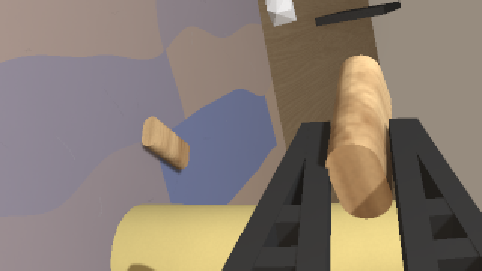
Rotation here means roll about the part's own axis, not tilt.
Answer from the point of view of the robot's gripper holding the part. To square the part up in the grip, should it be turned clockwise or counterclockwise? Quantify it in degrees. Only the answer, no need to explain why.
16 degrees clockwise

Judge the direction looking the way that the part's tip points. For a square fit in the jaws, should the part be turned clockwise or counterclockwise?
Clockwise

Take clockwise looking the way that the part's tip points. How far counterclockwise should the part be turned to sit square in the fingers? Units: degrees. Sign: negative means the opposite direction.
-16

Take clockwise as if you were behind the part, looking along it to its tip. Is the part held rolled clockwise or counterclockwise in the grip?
Counterclockwise
